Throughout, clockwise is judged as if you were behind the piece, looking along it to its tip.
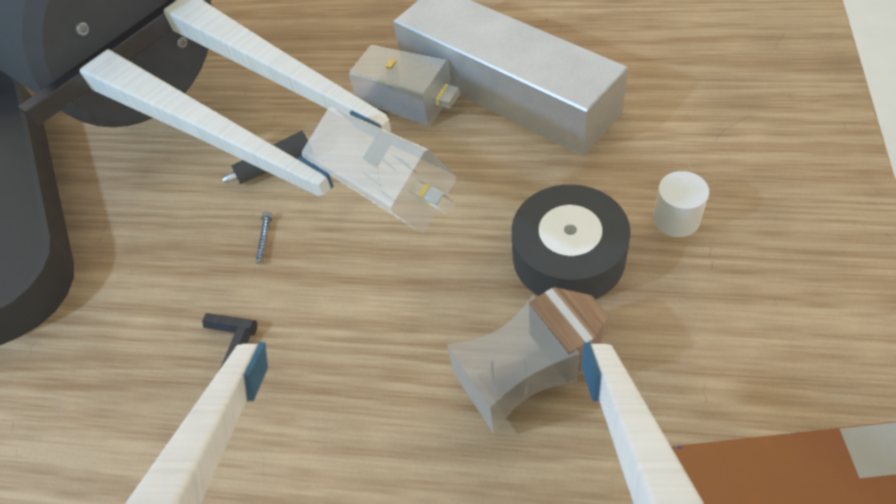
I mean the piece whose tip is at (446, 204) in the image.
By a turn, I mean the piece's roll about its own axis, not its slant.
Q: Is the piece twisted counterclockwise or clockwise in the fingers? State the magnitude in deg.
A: 24° clockwise
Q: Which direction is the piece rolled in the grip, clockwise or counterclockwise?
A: clockwise
